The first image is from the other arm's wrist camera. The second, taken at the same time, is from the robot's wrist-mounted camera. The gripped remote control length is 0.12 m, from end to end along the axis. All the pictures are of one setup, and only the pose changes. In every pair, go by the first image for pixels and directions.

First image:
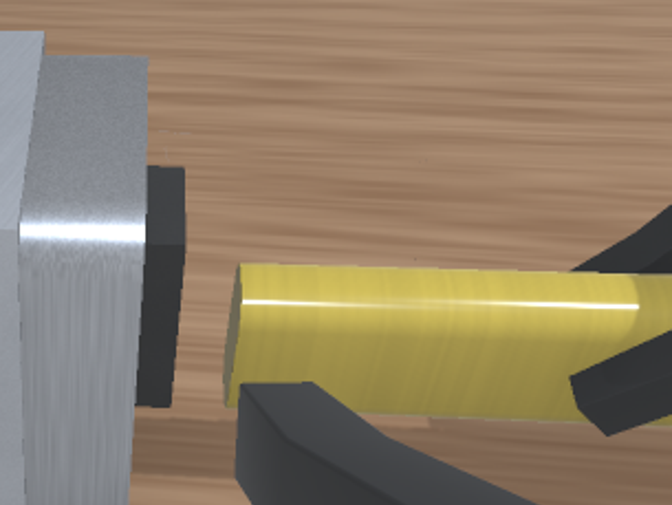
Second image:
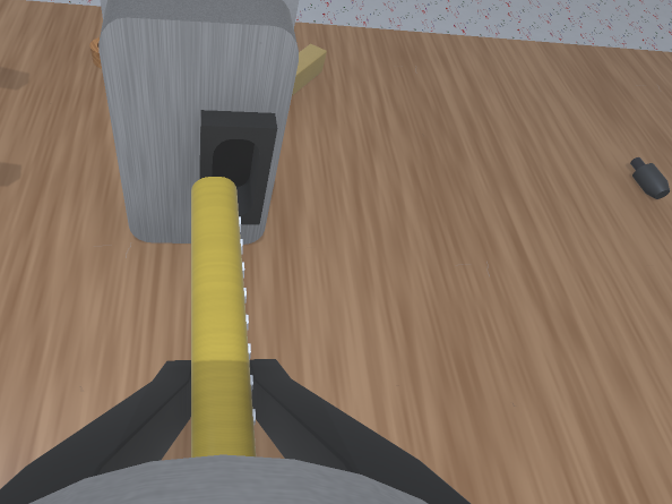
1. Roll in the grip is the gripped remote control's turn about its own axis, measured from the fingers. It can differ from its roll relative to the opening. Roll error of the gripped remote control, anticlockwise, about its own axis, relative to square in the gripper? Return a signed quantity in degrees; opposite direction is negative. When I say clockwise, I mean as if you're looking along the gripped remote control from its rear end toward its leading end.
+0.2
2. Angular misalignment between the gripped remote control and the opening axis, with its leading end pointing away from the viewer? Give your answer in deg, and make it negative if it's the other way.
0.0
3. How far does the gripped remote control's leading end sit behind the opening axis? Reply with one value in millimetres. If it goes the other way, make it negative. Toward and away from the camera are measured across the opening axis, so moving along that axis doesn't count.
-2
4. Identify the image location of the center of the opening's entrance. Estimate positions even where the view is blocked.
(177, 290)
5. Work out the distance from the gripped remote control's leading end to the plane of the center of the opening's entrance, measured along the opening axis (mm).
13

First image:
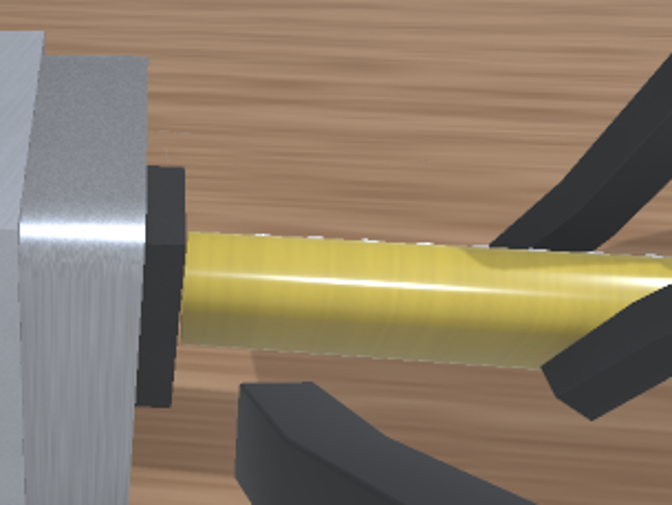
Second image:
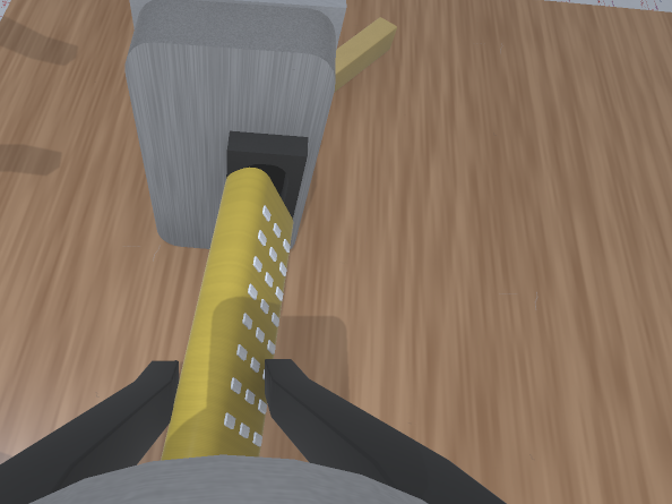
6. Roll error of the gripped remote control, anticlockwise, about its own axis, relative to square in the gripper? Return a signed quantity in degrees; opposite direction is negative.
+30.4
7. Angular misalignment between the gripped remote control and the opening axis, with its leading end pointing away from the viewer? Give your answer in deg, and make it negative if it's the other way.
+4.2
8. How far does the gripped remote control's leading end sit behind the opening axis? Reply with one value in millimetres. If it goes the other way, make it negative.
0
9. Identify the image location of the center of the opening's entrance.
(177, 290)
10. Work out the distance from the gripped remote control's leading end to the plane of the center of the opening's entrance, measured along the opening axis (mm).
2

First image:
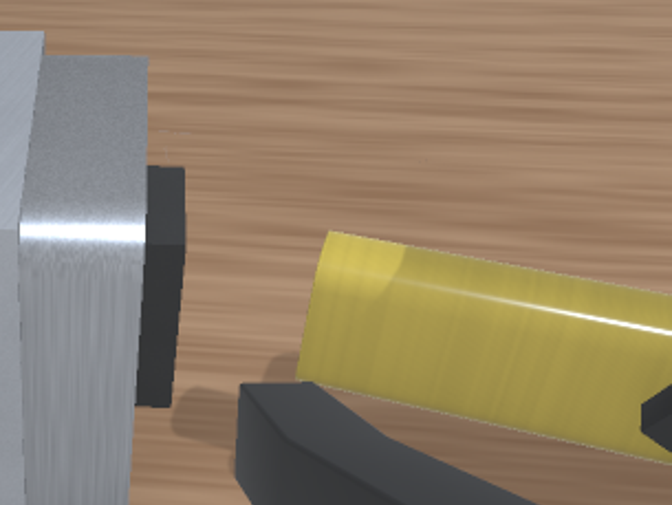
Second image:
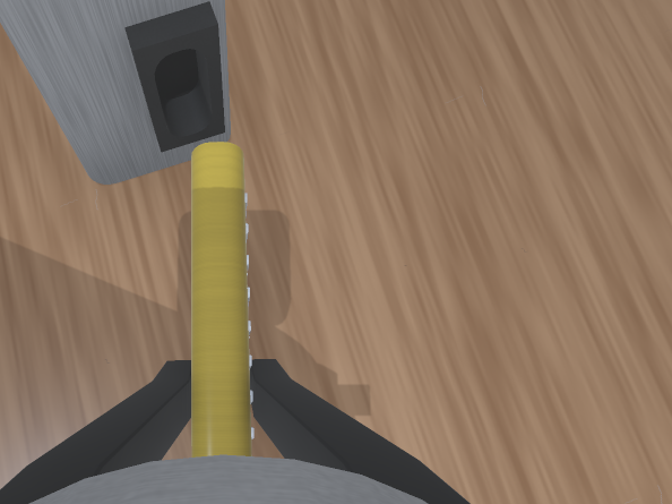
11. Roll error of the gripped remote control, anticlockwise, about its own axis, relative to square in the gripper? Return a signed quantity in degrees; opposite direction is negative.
0.0
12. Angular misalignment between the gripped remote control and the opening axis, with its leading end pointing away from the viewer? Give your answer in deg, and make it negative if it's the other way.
+12.8
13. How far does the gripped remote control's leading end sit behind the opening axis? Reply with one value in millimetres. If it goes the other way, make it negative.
+6
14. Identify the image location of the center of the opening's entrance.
(177, 290)
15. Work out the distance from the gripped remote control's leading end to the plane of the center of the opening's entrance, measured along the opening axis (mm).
33

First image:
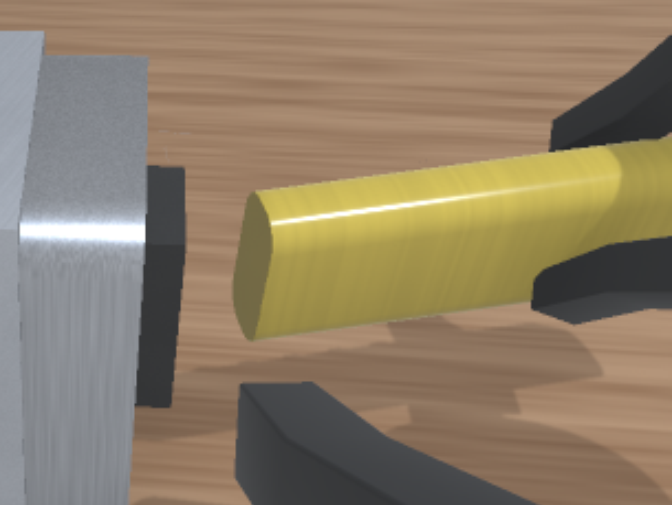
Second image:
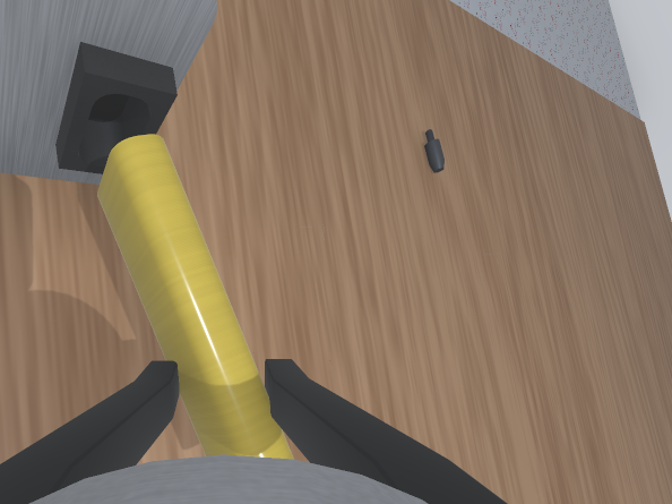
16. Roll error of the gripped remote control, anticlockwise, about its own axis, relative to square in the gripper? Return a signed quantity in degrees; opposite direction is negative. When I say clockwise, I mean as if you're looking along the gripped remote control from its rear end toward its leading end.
-27.1
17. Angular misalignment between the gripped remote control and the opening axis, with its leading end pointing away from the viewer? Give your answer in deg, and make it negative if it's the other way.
-11.8
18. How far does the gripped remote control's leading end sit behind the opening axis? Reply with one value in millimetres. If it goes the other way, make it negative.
-2
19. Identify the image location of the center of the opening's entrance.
(177, 290)
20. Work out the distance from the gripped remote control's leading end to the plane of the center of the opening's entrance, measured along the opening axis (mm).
17

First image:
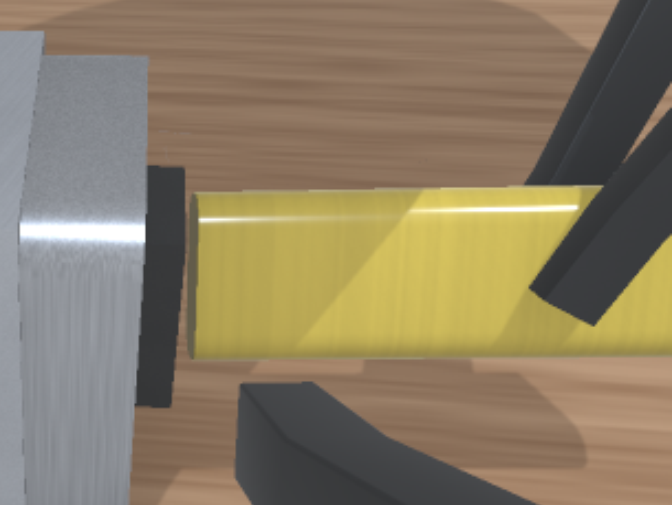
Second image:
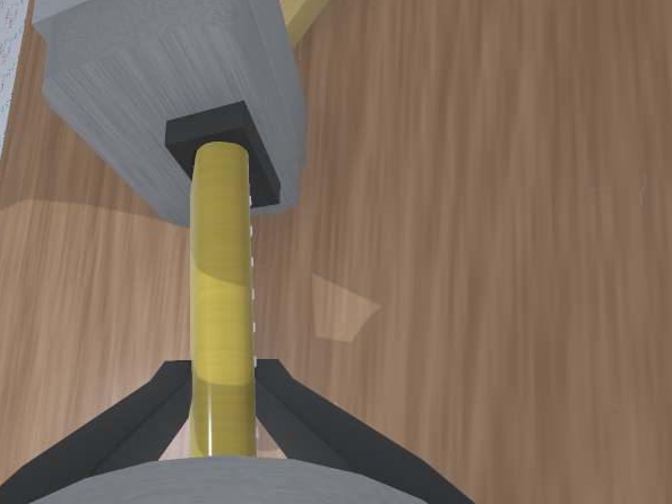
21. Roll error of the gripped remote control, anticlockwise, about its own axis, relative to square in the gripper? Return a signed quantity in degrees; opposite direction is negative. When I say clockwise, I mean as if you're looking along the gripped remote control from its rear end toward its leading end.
-9.1
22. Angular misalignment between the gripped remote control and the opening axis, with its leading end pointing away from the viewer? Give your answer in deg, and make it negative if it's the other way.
-3.0
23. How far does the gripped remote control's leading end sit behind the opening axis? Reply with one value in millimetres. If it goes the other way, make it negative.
-5
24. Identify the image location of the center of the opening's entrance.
(177, 290)
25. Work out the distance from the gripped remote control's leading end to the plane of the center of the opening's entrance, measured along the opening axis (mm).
3

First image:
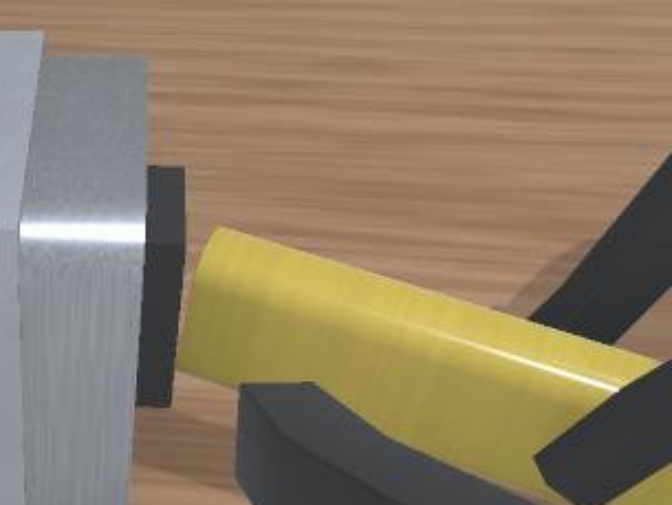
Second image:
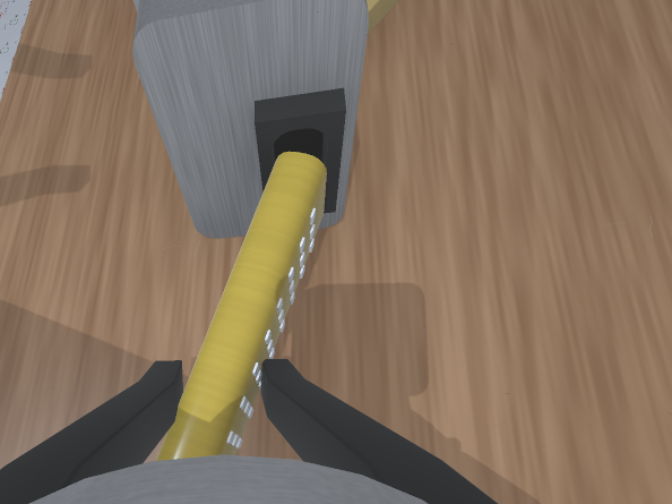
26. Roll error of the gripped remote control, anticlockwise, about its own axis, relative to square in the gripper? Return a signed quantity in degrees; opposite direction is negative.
+10.9
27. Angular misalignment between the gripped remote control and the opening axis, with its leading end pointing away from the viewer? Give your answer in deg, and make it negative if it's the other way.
+13.6
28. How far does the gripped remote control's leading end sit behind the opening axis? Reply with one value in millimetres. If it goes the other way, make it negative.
+2
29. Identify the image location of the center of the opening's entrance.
(177, 290)
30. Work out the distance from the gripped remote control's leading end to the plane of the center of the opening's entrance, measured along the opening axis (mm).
5
